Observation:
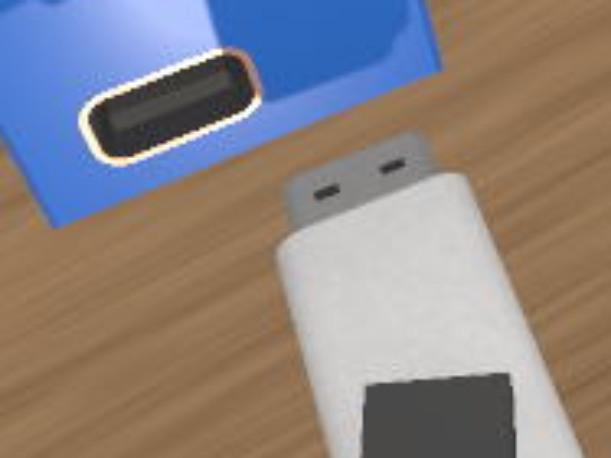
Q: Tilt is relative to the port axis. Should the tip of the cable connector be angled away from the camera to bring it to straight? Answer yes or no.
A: yes
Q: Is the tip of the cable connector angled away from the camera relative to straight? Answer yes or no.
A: no
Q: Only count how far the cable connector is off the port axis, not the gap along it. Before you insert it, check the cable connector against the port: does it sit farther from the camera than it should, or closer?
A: Farther
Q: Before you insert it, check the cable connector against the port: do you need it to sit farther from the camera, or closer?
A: Closer
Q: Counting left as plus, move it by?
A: 15 mm
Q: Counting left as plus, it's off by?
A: -15 mm
